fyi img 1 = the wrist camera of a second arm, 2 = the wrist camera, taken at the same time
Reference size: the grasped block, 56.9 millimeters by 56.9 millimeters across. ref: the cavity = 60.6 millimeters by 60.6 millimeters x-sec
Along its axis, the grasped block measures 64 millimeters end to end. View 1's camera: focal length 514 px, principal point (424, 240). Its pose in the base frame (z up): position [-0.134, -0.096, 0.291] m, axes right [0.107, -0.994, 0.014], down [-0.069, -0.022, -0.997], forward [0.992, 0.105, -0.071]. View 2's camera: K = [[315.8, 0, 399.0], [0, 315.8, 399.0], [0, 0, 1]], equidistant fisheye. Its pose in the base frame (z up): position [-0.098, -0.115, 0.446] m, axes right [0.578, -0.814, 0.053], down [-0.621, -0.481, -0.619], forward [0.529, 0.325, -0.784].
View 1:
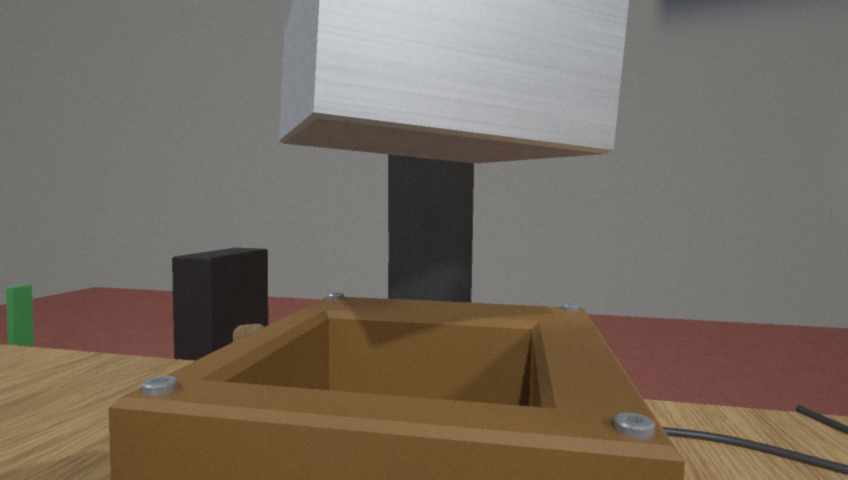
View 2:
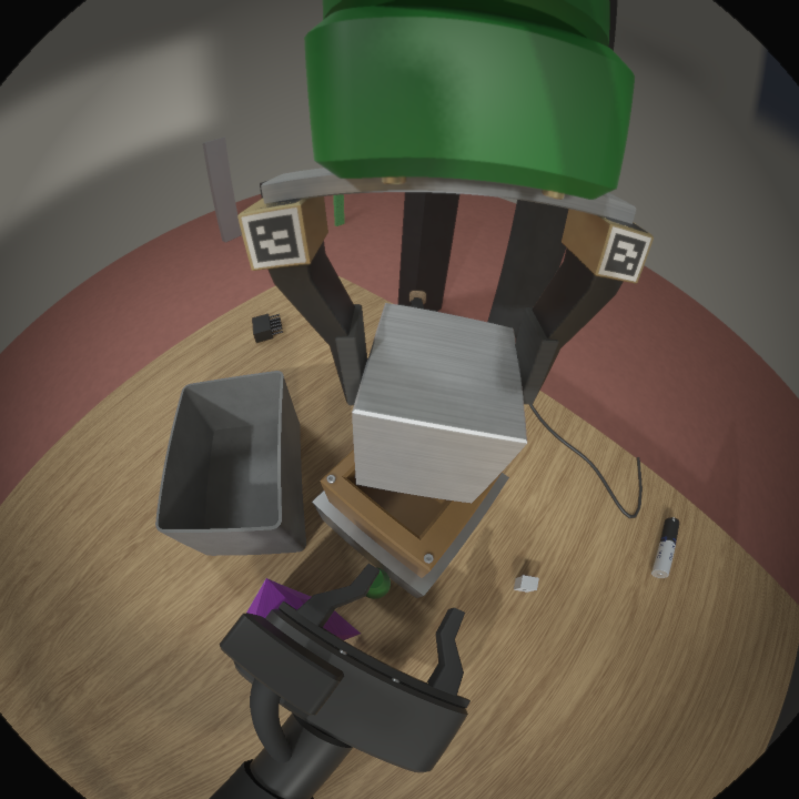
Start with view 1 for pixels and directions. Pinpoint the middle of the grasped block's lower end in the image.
(422, 148)
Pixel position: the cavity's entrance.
(405, 344)
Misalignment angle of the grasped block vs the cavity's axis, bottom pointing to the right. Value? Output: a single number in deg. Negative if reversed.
-3
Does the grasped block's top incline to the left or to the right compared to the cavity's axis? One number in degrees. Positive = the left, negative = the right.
-3
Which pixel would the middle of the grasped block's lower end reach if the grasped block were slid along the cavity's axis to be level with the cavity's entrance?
(419, 348)
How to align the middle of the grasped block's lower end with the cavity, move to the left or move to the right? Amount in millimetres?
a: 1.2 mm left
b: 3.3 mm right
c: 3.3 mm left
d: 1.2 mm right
c
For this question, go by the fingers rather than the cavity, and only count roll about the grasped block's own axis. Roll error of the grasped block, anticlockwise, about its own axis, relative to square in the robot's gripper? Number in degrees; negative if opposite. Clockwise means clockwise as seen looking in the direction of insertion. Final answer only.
-8
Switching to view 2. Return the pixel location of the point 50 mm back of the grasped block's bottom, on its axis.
(440, 385)
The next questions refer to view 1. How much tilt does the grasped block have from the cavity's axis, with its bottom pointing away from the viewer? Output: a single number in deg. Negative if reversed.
1
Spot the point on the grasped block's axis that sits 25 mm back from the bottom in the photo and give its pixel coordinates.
(430, 32)
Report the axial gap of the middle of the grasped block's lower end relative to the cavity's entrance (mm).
45.6 mm
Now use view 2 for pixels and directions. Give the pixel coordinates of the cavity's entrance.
(411, 472)
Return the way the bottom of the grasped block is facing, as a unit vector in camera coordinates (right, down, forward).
[-0.10, 0.58, 0.81]
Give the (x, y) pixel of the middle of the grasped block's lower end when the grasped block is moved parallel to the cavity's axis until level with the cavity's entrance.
(413, 479)
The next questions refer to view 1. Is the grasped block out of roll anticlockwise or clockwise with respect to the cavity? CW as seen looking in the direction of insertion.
Anticlockwise
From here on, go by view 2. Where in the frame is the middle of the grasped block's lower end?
(421, 444)
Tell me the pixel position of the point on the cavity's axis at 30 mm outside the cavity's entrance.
(416, 450)
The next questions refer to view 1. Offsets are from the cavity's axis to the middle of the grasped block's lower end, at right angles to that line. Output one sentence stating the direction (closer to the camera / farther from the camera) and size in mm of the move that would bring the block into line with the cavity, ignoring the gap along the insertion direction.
Move it 3.8 mm farther from the camera.
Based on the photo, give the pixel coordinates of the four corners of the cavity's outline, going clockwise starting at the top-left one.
(215, 377), (329, 311), (531, 322), (543, 403)
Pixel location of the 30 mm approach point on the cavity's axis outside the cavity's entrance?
(406, 217)
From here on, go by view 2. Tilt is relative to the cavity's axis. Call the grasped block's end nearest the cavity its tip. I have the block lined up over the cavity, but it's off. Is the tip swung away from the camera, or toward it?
Away from the camera.
